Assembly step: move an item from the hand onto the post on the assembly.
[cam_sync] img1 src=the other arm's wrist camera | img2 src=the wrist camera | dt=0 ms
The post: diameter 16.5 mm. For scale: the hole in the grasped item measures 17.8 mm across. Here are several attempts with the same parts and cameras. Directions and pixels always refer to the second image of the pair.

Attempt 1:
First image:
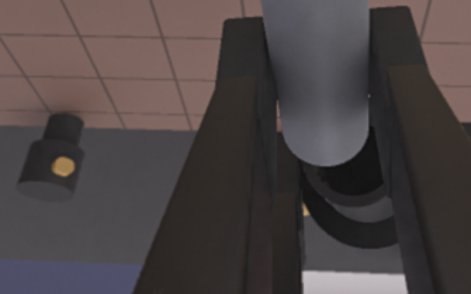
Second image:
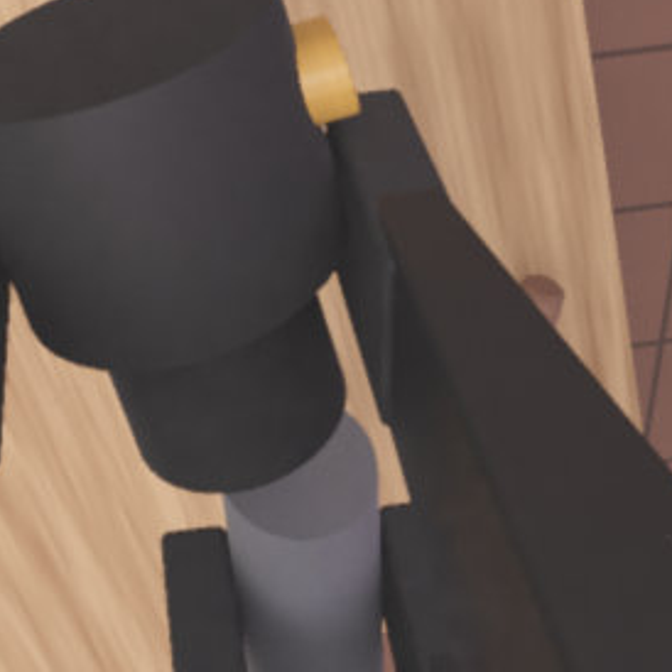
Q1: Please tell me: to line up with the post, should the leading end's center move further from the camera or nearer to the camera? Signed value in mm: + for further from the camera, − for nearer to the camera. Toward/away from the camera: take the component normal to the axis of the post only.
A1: 0.4
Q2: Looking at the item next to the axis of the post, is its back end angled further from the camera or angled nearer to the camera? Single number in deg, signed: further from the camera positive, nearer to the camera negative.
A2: 13
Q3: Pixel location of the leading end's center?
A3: (239, 407)

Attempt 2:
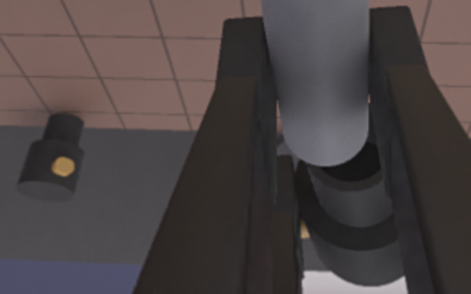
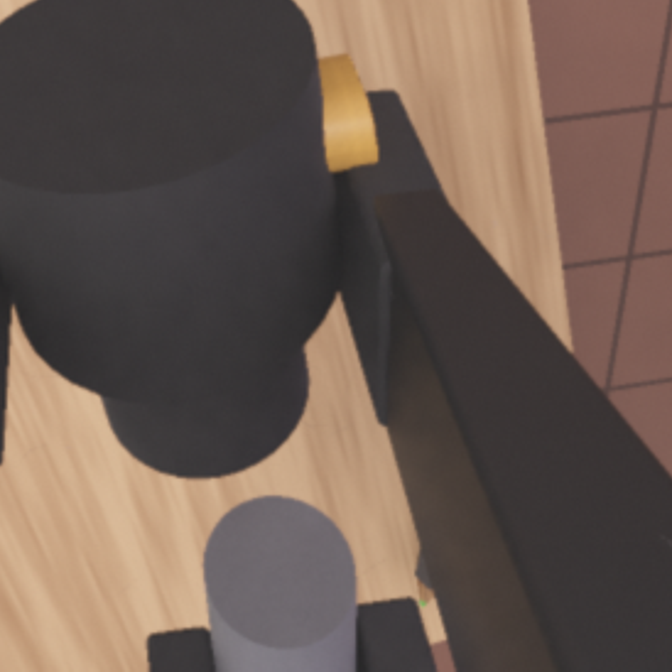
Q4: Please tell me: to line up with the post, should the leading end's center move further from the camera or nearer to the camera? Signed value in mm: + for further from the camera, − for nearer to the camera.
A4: -7.0
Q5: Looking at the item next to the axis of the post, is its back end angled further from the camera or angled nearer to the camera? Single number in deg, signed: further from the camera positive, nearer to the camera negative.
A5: 0
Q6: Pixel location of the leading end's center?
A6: (205, 383)

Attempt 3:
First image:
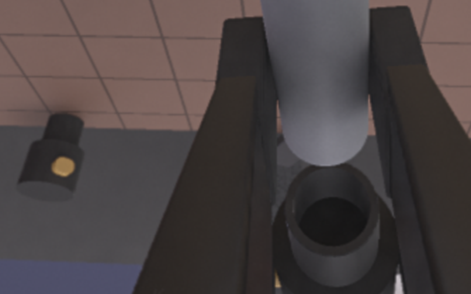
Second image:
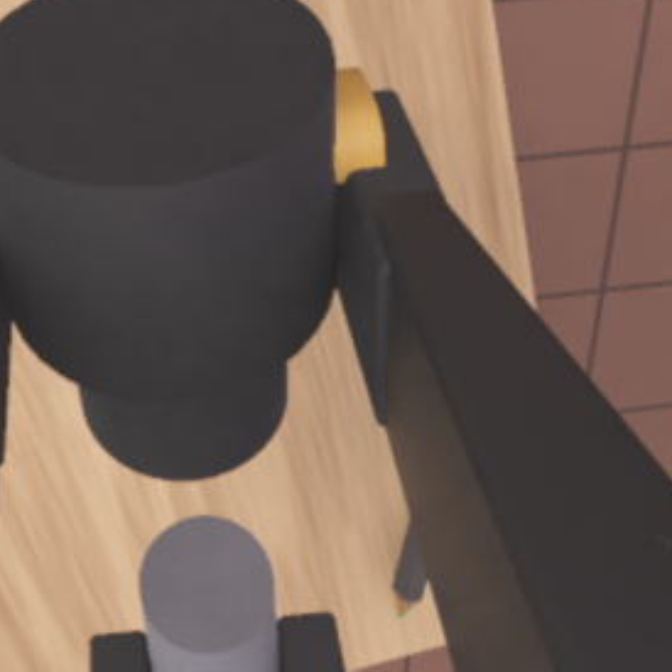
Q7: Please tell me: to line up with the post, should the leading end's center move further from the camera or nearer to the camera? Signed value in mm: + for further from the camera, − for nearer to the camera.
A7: -0.1
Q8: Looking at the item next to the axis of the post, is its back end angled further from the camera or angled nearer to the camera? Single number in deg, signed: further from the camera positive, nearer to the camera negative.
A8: 0
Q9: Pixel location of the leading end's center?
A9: (183, 386)

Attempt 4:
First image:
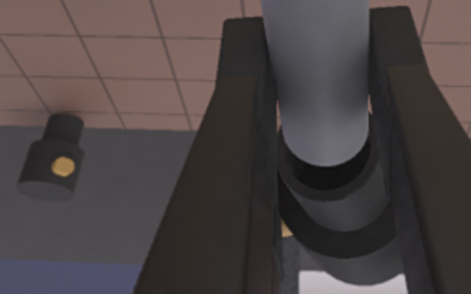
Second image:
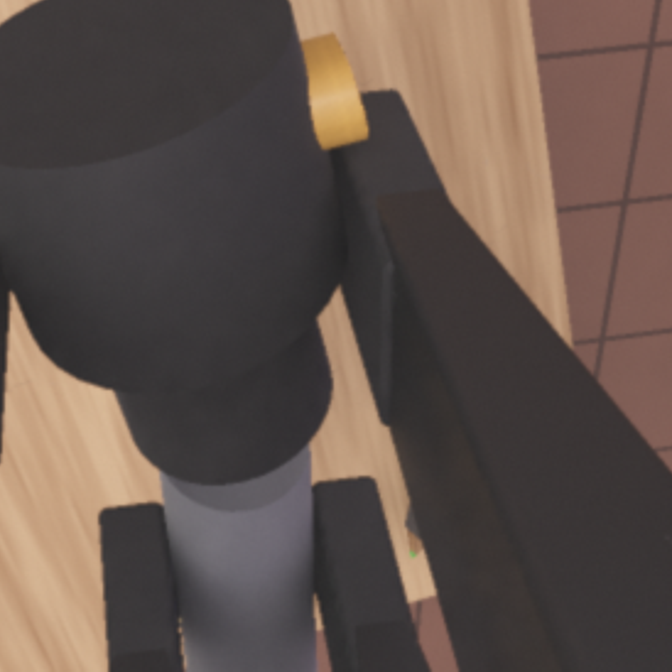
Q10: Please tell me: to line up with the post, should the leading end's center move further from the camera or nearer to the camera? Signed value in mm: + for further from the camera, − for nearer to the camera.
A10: 0.0
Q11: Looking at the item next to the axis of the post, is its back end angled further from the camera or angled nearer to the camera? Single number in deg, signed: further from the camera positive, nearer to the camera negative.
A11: 5
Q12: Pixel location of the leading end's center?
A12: (228, 391)

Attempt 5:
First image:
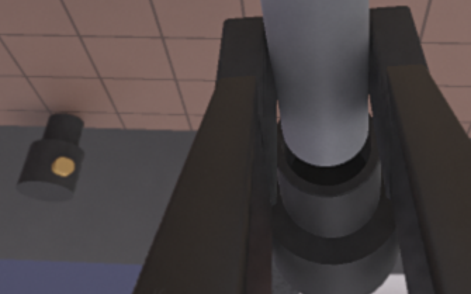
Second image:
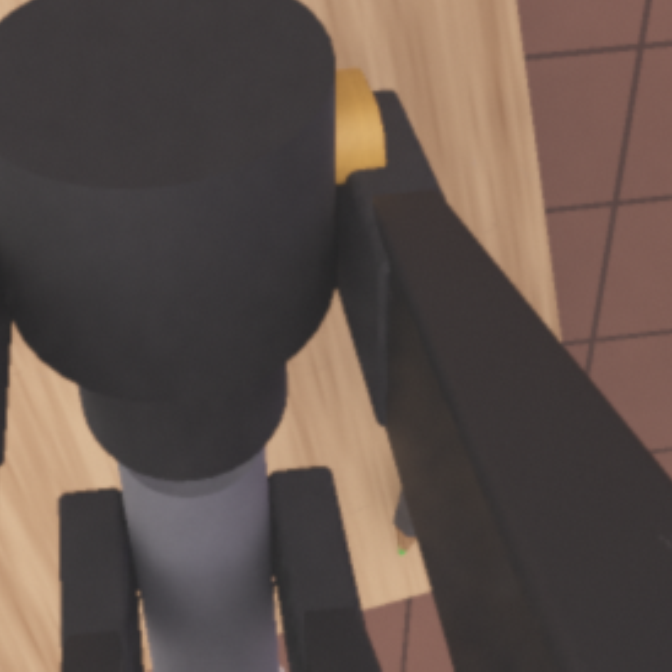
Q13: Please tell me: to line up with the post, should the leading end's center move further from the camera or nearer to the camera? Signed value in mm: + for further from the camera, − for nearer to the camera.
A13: 0.0
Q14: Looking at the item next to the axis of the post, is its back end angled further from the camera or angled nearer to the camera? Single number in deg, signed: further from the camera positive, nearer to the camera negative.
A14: 0
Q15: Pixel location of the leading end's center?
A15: (183, 386)
